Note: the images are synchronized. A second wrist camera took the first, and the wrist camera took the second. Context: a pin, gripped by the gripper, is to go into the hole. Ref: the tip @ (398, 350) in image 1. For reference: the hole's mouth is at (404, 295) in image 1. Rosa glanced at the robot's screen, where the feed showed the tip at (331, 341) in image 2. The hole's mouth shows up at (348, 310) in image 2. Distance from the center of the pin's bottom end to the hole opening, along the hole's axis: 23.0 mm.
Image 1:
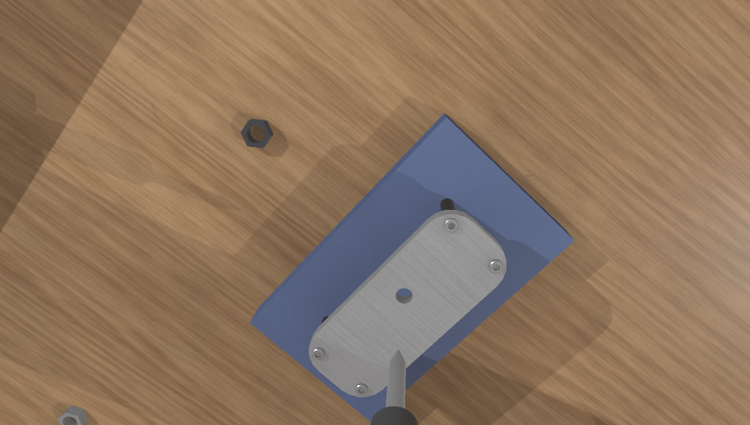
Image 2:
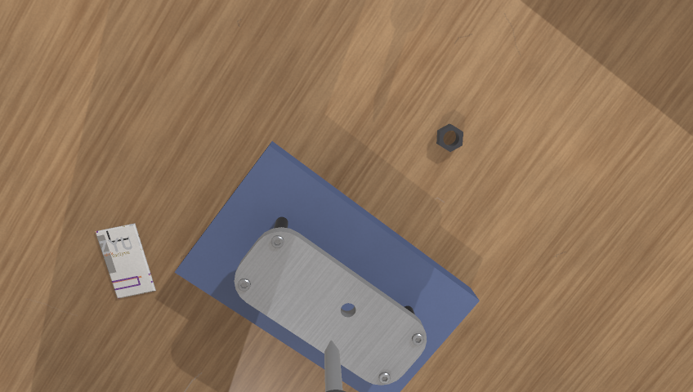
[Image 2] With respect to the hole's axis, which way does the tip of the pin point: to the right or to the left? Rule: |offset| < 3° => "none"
none
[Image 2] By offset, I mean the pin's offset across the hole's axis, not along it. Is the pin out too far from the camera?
No
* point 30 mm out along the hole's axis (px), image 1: (402, 342)
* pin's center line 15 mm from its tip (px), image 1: (396, 380)
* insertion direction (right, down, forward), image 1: [0.06, -0.29, 0.96]
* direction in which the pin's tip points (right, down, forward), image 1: [0.06, -0.29, 0.96]
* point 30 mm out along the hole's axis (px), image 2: (354, 354)
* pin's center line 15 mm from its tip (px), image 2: (332, 367)
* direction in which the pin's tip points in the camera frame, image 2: [-0.07, -0.24, 0.97]
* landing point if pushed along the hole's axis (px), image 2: (329, 309)
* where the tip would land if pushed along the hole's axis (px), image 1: (400, 314)
